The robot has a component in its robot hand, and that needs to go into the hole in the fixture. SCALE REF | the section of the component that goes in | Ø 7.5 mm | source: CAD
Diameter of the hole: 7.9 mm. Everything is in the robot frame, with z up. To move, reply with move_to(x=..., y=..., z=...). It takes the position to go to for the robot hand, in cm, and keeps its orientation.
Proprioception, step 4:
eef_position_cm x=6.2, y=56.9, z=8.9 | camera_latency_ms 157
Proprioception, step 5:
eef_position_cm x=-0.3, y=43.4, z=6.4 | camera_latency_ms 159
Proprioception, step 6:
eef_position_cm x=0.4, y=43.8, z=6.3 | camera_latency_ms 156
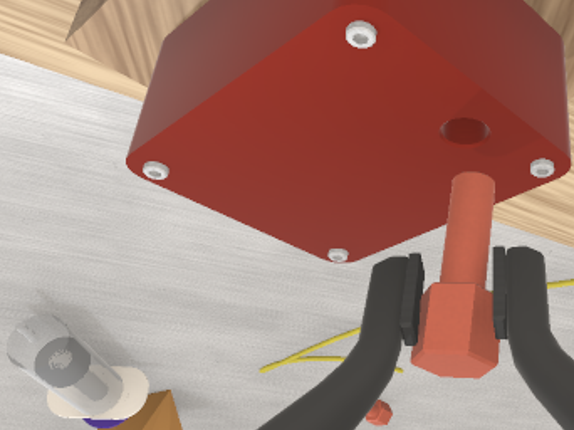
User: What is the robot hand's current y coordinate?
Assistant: 43.8

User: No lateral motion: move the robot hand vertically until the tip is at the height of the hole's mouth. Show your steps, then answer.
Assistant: Now at x=0.4, y=43.8, z=6.3
Move by x=0.0, y=0.0, z=-0.6
x: 0.4 + 0.0 = 0.4
y: 43.8 + 0.0 = 43.8
z: 6.3 - 0.6 = 5.7
Answer: move_to(x=0.4, y=43.8, z=5.7)

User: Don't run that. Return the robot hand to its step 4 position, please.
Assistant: move_to(x=6.2, y=56.9, z=8.9)

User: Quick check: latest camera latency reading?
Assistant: 156 ms
